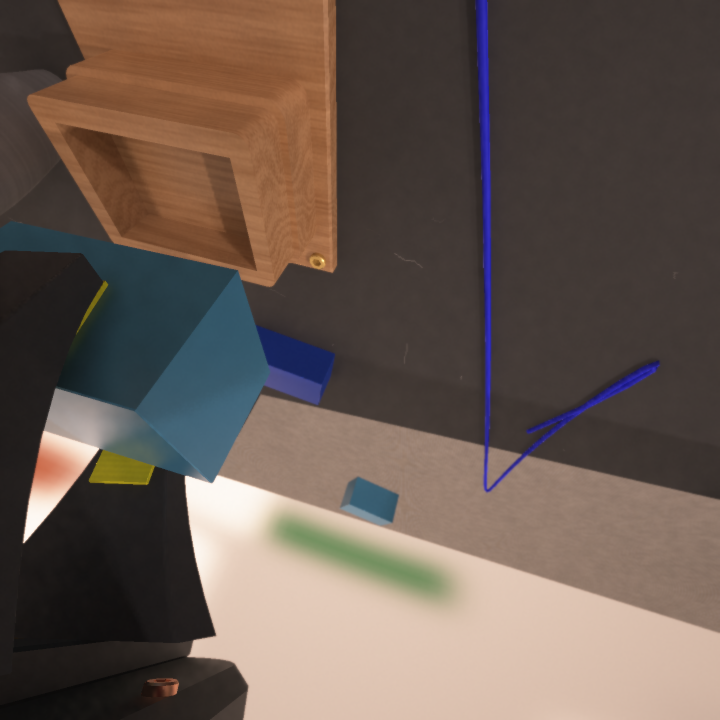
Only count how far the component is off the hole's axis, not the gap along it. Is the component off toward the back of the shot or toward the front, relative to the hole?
Toward the front
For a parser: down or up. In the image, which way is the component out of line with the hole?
down
